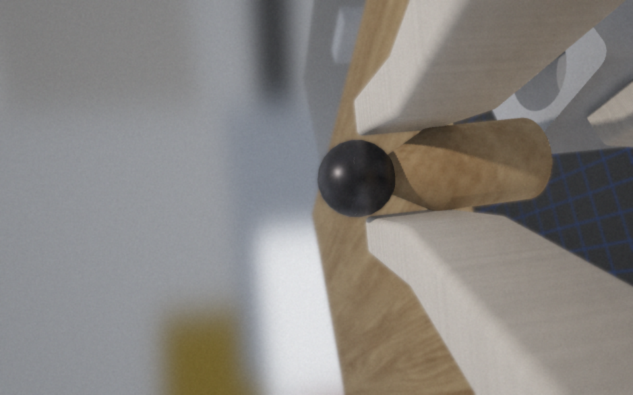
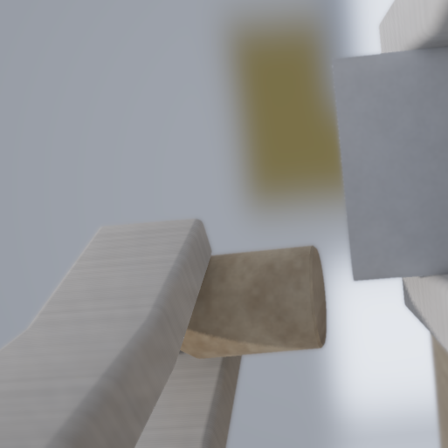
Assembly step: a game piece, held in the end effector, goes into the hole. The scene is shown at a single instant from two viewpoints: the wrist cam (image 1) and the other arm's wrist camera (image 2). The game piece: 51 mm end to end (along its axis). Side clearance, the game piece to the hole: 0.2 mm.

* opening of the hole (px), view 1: [536, 70]
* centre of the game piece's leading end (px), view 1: [524, 158]
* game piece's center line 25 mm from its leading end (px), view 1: [427, 170]
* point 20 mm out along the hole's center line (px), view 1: [462, 75]
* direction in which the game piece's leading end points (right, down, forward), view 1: [0.98, -0.12, 0.14]
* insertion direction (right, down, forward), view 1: [0.98, -0.10, 0.15]
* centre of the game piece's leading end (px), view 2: [320, 295]
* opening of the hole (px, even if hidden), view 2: [349, 188]
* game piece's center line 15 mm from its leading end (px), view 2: [244, 302]
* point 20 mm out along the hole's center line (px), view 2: [238, 198]
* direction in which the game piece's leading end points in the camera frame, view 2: [0.99, -0.11, -0.08]
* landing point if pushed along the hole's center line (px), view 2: [361, 292]
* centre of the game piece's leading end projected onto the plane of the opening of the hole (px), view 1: [554, 155]
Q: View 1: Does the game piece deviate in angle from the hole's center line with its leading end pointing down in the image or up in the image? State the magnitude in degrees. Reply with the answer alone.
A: 1° up
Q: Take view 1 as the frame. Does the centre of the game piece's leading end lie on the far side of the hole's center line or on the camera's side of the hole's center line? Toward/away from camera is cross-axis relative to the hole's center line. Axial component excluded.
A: camera's side
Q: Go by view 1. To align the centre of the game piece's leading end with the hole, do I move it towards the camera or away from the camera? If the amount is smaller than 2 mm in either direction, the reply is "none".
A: away
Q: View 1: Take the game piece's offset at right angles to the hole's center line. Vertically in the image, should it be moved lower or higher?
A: Higher
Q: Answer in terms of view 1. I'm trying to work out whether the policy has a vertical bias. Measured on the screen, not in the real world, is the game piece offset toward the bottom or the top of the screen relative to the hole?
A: Bottom
